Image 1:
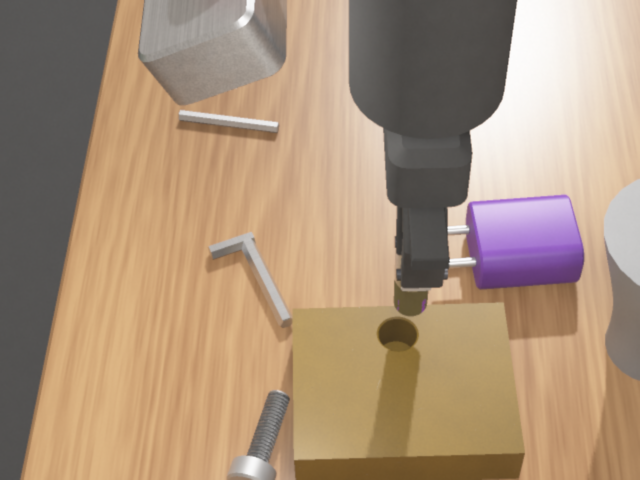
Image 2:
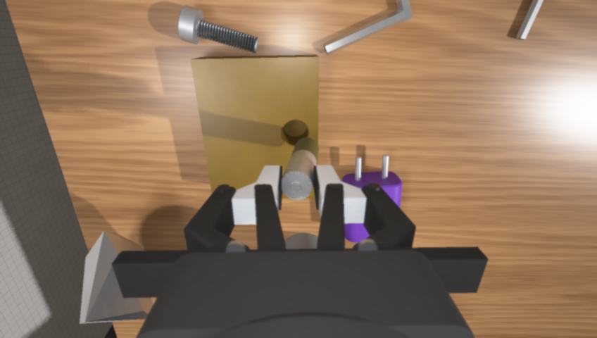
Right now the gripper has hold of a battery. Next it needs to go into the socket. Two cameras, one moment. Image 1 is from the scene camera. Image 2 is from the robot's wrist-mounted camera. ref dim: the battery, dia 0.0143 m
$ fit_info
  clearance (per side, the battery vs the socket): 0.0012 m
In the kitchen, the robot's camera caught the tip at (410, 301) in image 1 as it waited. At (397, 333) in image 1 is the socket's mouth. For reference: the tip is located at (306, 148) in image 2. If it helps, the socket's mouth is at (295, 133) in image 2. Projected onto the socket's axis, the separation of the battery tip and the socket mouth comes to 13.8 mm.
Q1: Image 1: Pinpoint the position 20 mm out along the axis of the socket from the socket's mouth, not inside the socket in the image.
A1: (399, 307)

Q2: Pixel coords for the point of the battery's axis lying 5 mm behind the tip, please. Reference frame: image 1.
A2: (410, 296)

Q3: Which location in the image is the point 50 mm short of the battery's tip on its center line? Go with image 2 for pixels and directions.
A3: (296, 186)

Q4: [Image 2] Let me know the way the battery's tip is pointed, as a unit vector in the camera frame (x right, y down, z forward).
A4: [0.12, -0.39, 0.91]

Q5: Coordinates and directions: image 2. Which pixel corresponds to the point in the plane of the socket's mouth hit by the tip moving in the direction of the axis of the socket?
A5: (305, 141)

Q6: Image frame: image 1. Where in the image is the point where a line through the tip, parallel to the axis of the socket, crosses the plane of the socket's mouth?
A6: (409, 320)

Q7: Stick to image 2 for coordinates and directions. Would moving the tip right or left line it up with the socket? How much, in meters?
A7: left, 0.0066 m

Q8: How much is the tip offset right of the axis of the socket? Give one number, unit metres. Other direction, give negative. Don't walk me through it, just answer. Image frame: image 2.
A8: +0.0066

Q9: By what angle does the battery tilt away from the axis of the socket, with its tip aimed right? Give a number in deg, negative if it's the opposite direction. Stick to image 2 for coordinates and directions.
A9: +8

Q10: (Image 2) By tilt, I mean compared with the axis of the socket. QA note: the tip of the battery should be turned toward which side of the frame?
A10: Left

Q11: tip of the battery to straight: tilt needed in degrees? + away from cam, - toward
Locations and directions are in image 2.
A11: -2°

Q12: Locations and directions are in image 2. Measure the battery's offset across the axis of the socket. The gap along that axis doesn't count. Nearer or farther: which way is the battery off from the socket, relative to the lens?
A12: Farther

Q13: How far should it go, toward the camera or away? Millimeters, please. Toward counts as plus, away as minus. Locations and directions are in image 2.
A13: +5.7 mm

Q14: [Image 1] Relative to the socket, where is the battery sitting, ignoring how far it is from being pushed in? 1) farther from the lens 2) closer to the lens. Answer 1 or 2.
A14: 1

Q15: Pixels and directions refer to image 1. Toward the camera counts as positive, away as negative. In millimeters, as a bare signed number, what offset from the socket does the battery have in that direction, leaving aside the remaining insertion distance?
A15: -7.5

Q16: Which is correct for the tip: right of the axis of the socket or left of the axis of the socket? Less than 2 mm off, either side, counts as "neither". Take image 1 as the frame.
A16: right

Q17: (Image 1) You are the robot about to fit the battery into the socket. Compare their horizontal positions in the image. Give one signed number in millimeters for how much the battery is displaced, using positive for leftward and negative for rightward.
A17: -4.5 mm

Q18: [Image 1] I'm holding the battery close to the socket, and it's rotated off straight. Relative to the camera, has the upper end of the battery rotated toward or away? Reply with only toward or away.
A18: toward

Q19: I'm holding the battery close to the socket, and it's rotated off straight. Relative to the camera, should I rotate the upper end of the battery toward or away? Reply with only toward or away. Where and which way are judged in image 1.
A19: away
